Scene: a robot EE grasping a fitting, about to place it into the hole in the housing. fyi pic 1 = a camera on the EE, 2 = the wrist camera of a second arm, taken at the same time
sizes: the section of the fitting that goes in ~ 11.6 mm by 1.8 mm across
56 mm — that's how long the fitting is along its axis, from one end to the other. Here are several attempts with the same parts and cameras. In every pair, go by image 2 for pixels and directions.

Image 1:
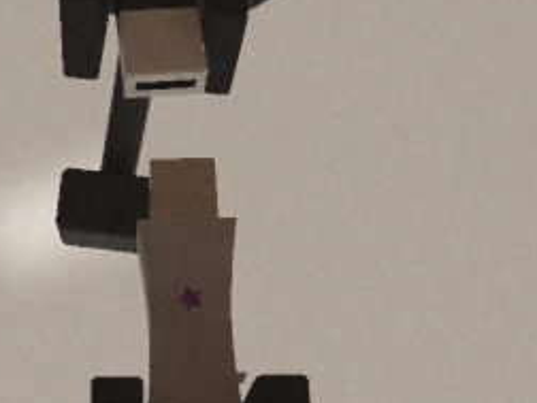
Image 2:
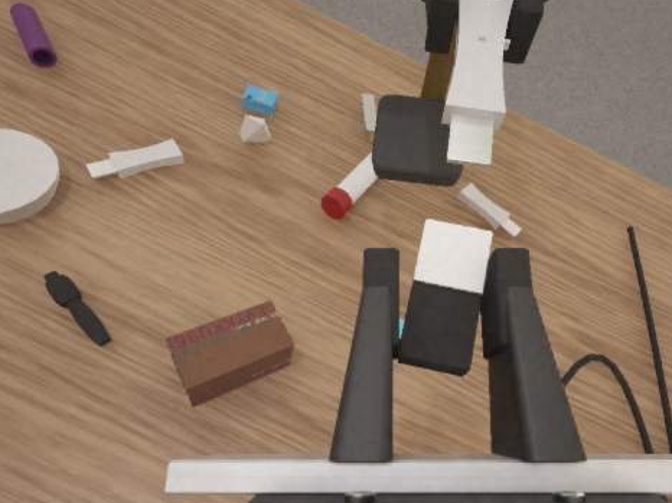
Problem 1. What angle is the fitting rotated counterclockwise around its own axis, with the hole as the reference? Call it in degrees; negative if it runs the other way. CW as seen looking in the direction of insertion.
2.0
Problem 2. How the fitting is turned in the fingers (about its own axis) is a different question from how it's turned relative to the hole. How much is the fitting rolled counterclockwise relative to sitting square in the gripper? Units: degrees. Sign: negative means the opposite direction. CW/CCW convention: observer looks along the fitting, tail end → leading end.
0.0
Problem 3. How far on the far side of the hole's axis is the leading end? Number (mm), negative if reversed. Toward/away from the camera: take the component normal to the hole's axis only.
6
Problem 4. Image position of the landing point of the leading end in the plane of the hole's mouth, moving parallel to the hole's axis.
(453, 239)
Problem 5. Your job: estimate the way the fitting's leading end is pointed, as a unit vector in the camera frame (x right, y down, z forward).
[-0.13, 0.95, -0.30]
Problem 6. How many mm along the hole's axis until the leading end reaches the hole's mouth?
23 mm

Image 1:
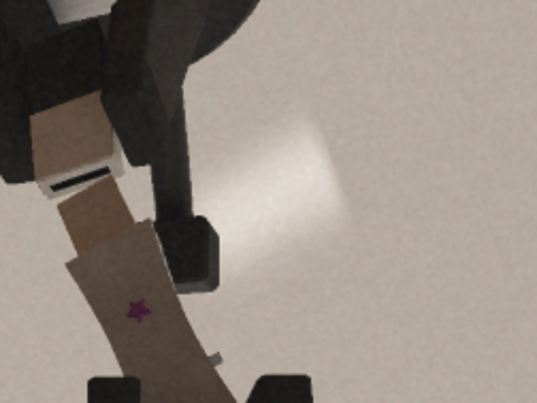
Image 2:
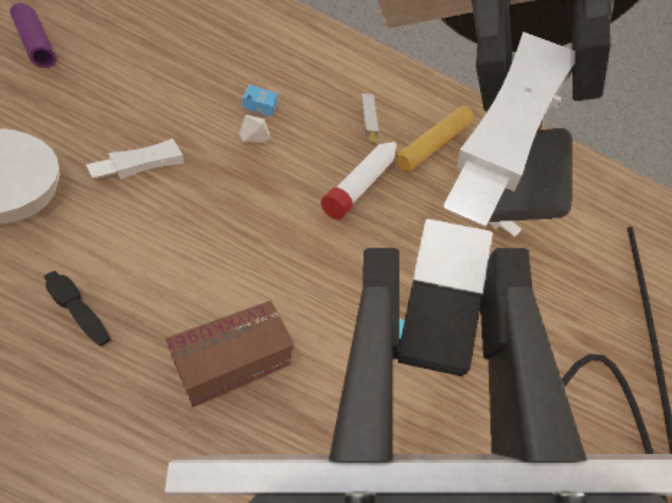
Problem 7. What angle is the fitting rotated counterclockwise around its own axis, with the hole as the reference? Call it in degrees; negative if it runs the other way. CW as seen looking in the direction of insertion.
-1.3
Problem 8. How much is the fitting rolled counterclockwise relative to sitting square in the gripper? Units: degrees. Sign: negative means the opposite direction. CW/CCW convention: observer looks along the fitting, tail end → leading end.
17.8
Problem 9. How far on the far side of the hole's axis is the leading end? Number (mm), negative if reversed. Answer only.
1
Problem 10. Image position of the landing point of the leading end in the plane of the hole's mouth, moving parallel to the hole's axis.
(461, 232)
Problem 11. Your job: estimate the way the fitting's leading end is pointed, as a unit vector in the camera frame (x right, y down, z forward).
[-0.46, 0.86, -0.24]
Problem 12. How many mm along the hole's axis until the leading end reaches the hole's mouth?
4 mm

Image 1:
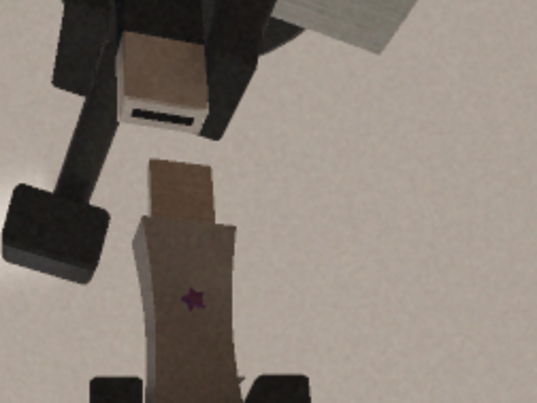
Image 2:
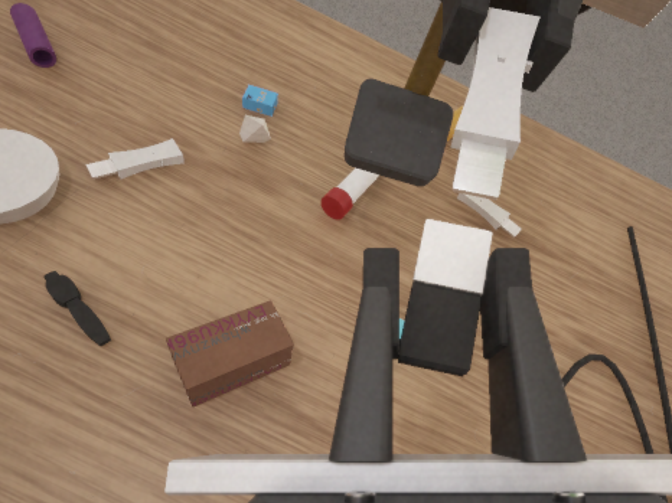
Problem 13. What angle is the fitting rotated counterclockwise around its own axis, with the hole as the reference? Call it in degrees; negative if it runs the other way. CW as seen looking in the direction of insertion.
1.2
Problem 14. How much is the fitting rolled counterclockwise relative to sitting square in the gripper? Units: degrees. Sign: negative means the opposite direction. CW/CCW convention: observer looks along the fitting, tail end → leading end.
-12.0
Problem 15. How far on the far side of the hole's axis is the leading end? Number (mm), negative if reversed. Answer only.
0
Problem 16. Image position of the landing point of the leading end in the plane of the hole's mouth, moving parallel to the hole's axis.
(468, 232)
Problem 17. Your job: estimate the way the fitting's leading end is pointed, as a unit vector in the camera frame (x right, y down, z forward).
[-0.22, 0.93, -0.29]
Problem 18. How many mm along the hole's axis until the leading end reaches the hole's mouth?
11 mm
